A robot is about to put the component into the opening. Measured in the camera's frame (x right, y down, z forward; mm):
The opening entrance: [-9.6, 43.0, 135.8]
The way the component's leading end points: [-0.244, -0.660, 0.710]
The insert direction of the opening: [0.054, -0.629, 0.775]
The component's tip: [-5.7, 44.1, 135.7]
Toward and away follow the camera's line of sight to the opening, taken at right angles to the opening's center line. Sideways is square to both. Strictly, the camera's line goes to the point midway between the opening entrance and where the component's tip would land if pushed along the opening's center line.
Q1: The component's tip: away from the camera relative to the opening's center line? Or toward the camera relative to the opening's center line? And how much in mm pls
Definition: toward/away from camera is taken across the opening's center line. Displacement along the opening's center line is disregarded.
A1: Away, 0.4 mm
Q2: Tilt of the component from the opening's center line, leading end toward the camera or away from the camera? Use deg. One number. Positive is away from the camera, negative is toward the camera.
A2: -2
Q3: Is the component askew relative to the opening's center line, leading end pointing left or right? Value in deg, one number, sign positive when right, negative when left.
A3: -18
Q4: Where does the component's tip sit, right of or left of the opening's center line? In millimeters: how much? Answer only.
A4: Right, 3.9 mm
